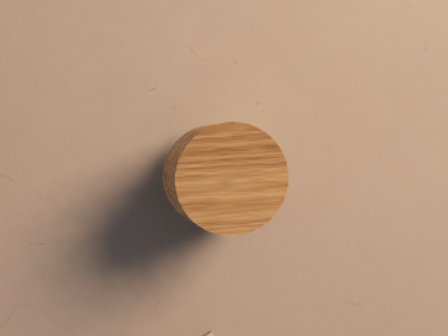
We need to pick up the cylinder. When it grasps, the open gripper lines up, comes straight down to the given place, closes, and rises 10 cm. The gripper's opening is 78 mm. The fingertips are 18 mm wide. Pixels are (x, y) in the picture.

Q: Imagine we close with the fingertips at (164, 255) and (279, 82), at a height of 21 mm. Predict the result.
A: It's held firmly, and lifts cleanly.
